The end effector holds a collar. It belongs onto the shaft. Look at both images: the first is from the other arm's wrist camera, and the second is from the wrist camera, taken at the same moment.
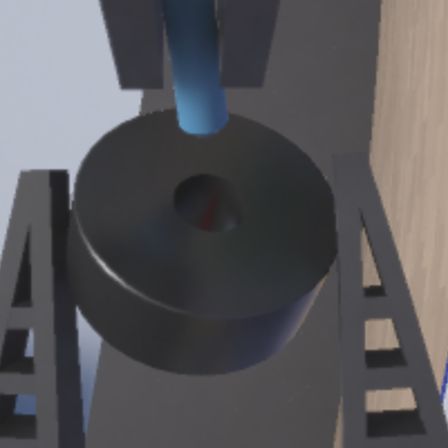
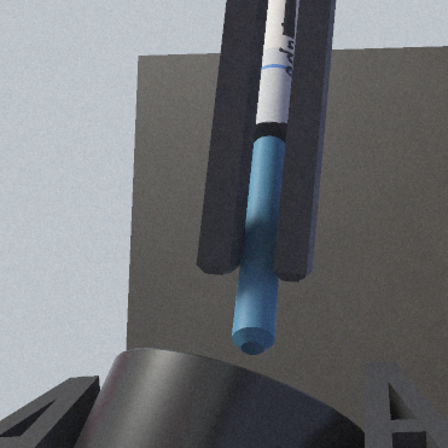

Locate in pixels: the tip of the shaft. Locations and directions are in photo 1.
(204, 129)

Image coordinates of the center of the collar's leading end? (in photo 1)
(210, 202)

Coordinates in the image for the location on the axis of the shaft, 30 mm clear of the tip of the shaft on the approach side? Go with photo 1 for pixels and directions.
(224, 288)

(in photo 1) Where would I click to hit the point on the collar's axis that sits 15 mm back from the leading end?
(191, 262)

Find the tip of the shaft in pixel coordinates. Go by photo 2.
(252, 348)

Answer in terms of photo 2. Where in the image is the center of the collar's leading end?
(242, 408)

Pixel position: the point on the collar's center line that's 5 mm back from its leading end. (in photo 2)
(230, 444)

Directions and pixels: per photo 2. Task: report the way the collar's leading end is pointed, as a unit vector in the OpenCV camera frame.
[0.29, -0.76, 0.59]

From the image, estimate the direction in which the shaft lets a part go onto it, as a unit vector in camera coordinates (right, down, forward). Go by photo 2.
[0.01, -0.63, 0.78]

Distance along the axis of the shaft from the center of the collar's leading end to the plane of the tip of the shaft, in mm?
11.0 mm

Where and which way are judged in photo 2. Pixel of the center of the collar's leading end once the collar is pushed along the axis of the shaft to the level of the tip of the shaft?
(248, 341)

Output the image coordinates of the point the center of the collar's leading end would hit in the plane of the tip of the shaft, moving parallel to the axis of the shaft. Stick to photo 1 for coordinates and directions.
(202, 138)

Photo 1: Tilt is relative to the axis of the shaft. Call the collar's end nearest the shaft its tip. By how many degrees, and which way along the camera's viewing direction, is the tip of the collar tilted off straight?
14° toward the camera

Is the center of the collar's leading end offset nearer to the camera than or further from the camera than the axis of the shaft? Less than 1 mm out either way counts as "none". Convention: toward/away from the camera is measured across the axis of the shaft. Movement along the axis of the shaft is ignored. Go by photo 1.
Nearer

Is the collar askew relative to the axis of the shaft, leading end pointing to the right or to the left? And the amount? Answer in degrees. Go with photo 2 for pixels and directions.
Right, 15°

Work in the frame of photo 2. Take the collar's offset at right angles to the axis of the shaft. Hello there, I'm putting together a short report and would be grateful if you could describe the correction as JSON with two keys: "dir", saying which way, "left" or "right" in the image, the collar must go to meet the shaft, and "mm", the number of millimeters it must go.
{"dir": "right", "mm": 0.6}

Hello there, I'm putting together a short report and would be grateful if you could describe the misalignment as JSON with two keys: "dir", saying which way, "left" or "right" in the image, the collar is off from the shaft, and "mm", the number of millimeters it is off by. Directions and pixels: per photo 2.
{"dir": "left", "mm": 0.6}
